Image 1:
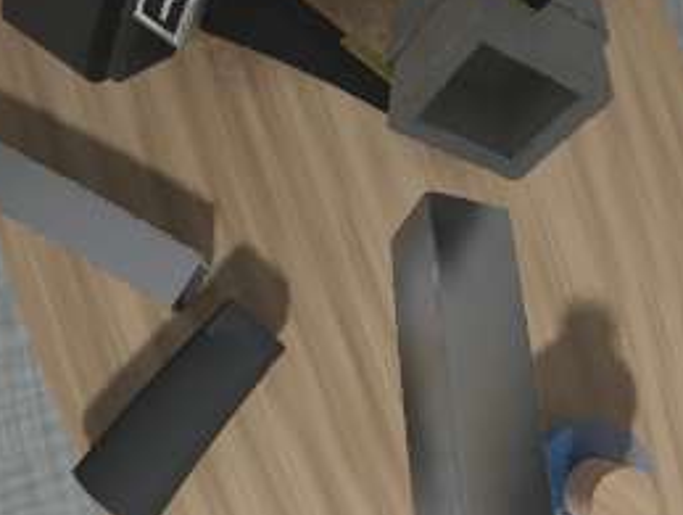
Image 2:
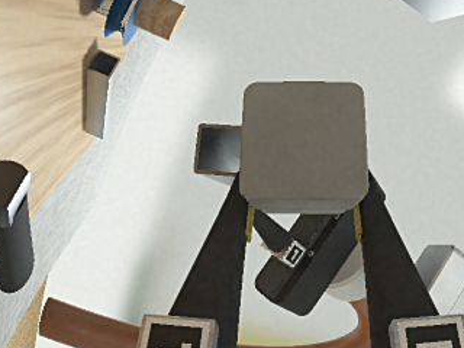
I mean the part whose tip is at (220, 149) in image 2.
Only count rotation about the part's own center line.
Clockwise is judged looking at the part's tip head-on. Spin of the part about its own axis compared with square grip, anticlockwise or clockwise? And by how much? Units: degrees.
anticlockwise, 30.6°
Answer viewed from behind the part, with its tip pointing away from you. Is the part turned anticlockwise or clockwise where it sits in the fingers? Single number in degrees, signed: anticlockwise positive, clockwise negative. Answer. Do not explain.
-30.6
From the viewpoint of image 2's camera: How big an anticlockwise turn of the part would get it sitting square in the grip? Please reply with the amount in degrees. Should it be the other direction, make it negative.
-30.6
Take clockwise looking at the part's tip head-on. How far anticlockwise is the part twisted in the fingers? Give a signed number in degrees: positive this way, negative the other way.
30.6
